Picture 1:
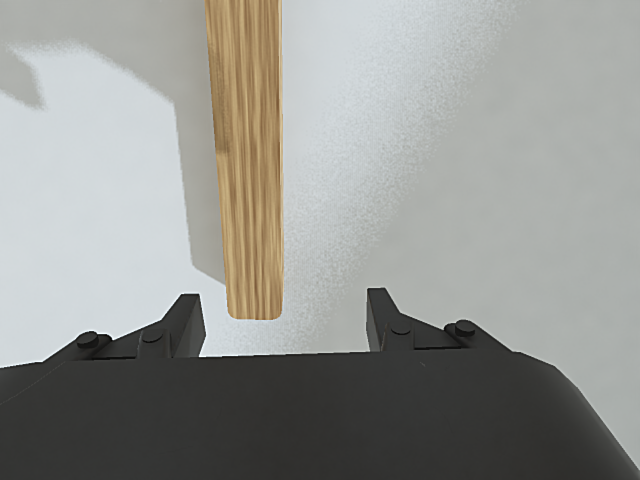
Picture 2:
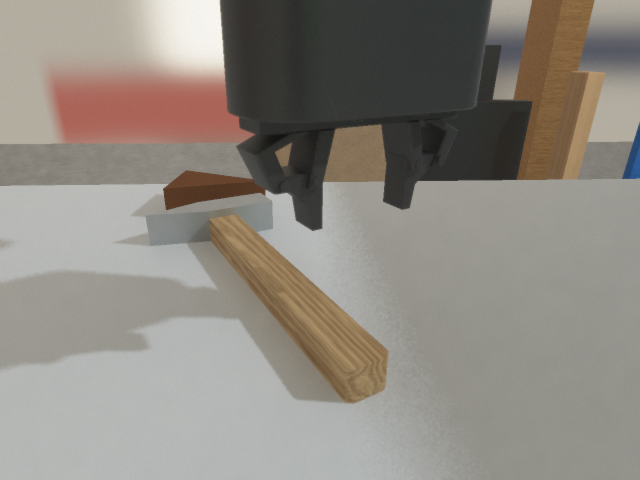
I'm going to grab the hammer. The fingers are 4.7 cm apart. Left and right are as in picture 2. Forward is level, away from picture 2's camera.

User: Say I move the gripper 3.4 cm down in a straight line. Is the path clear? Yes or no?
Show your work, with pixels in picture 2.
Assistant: Path of the gripper's tip: [355, 213] to [352, 276]
Height above the table: 7.3 cm to 3.8 cm
Nothing is in the way.
Answer: Yes
